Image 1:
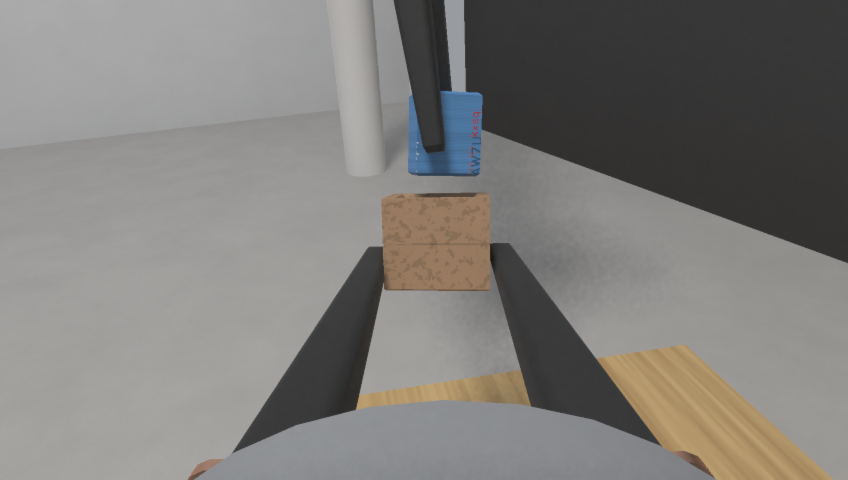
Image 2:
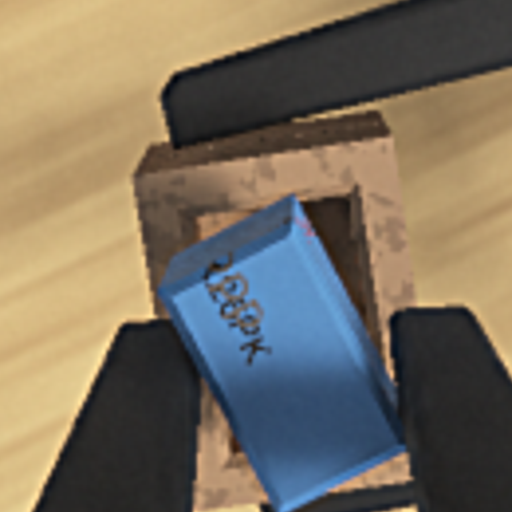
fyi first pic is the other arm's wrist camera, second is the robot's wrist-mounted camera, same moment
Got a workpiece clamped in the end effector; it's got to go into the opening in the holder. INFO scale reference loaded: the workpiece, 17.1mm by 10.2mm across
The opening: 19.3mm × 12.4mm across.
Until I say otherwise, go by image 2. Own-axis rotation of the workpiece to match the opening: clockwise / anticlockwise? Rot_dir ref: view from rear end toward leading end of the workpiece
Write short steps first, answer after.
Across its leading end, its midline runs from (235, 348) to (337, 296)
Matched to the opening, that would run from (229, 331) to (343, 314)
So it's rolled about 19° anticlockwise
So: Clockwise
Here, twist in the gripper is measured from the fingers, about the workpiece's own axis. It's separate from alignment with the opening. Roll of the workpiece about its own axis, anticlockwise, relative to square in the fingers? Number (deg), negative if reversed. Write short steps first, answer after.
Across its leading end, its midline runs from (235, 348) to (337, 296)
Square in the fingers, that would run from (229, 325) to (343, 319)
So it's rolled about 25° anticlockwise
So: +25
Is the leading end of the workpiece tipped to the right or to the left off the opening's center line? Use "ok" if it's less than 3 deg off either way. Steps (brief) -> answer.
Leading end at (286, 322)
20 mm back along its center line: (286, 367)
If it were straight, that would be at (287, 379)
The difference has a component of 1.8 px to the left
At about 15.06 px/mm, that's 1.8 / 15.06 = 0.1 mm
Its rear end leans asin(0.1 / 20) = 0° that way
So: ok
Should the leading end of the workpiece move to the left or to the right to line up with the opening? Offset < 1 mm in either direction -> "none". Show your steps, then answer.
Leading end at (286, 322), opening at (288, 327)
Gap along the axis ≈ 5.3 mm
Pushed straight in, it lands at (286, 309)
Its miss has a component of 2.6 px to the left
Scale that way ≈ 12.74 px/mm
Offset = 2.6 / 12.74 = 0.2 mm
So: none
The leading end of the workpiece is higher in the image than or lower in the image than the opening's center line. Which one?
Higher
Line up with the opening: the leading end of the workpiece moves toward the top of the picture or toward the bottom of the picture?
Down
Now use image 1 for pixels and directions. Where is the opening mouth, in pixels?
(437, 195)
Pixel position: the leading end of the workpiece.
(443, 175)
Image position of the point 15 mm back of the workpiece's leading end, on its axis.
(444, 118)
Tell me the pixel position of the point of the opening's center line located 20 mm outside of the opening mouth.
(436, 119)
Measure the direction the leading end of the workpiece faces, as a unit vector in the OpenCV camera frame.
[-0.02, 0.99, 0.15]
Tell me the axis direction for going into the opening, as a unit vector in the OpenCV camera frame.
[0.02, 0.99, 0.15]
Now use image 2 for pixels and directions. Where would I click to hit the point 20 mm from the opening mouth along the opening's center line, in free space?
(290, 383)
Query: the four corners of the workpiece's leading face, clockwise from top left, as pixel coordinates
(187, 258), (289, 205), (384, 386), (283, 438)
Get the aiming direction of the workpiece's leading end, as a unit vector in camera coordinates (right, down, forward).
[0.02, -0.13, 0.99]
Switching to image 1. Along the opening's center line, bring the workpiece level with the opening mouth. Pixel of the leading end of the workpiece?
(443, 195)
